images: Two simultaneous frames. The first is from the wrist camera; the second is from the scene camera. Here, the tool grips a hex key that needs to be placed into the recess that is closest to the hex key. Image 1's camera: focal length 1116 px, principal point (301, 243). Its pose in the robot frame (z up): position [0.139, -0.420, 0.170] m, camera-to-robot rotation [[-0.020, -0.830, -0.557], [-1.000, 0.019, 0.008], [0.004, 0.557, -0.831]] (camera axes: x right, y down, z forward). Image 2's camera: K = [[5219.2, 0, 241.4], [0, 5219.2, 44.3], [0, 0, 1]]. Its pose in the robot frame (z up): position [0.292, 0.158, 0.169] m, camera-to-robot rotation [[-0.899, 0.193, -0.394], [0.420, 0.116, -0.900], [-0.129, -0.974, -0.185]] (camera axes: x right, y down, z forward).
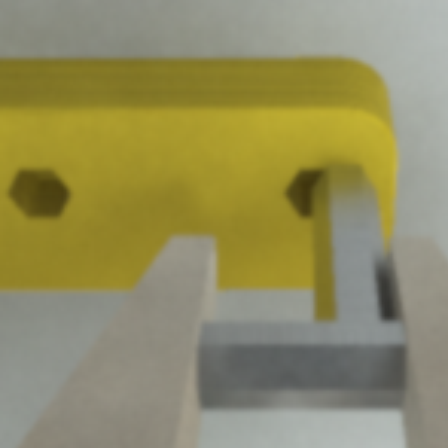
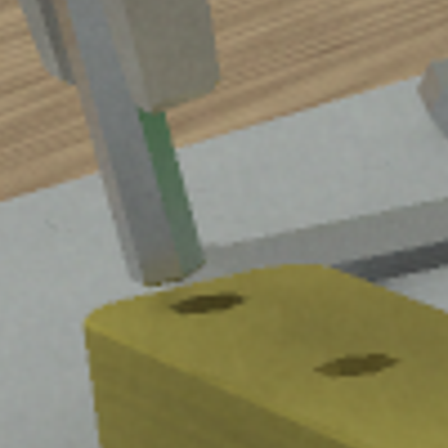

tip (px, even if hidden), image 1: (343, 188)
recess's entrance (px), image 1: (316, 193)
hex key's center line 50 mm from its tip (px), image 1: (358, 361)
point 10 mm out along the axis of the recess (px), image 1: (317, 227)
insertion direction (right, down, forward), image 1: [0.00, -0.56, 0.83]
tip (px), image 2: (168, 275)
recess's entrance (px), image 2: (208, 303)
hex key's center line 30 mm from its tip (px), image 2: (106, 48)
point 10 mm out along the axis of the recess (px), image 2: (197, 225)
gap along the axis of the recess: 4 mm
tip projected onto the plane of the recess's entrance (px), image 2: (172, 303)
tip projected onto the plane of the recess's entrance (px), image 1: (342, 176)

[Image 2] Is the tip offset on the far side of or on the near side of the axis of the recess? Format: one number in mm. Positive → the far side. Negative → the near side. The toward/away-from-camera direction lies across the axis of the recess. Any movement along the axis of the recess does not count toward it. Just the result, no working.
3

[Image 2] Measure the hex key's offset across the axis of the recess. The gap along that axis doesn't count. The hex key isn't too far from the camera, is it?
Yes, it is.

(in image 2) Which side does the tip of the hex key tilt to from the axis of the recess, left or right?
right

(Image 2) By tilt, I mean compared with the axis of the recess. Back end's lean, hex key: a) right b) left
b

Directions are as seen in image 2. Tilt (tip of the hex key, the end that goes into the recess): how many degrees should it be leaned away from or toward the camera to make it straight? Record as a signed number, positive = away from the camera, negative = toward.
-3.2°

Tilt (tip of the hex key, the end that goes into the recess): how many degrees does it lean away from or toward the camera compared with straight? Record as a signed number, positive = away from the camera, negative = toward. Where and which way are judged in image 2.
3.2°
